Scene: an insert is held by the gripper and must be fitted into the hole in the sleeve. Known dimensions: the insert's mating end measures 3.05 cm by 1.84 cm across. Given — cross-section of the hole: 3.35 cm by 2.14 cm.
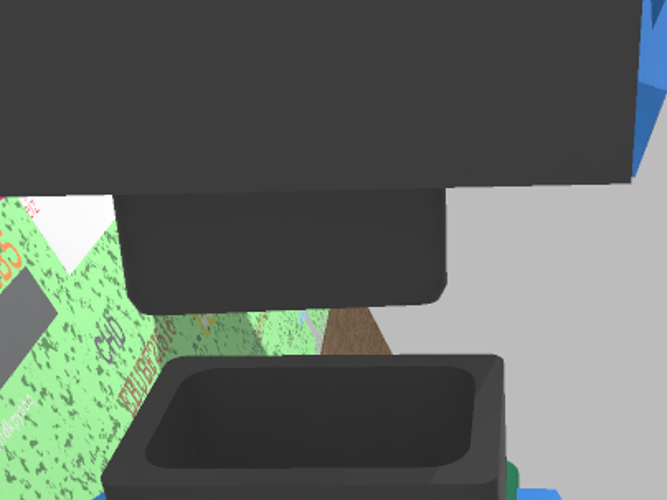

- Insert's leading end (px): (291, 284)
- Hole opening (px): (318, 413)
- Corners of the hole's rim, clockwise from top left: (188, 368), (477, 366), (468, 467), (134, 469)
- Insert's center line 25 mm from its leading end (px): (270, 21)
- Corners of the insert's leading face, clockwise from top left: (151, 266), (421, 257), (442, 304), (135, 316)
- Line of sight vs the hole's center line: 60.2 deg

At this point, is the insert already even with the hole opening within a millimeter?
No
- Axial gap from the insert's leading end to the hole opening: 13.9 mm
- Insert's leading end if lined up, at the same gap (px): (302, 294)
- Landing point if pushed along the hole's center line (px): (307, 402)

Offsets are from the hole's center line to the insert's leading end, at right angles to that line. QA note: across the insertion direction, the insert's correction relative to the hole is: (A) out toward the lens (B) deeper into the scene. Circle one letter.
A

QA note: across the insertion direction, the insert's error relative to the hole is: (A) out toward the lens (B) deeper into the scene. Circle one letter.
B

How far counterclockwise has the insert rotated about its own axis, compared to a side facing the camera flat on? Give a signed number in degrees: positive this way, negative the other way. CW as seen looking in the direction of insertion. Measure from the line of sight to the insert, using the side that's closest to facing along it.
-0.2

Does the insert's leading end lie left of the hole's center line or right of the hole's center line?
Left

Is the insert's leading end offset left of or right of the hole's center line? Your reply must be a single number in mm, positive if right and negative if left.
-1.0

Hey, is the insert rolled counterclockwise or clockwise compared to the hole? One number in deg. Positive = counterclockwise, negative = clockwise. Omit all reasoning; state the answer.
12.0

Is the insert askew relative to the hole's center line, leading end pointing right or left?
Left

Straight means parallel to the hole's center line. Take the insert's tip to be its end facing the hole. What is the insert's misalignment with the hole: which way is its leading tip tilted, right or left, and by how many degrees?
Left, 3.5 degrees

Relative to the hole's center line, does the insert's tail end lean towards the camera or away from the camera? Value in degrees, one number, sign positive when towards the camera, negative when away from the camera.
-7.0
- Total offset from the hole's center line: 3.0 mm
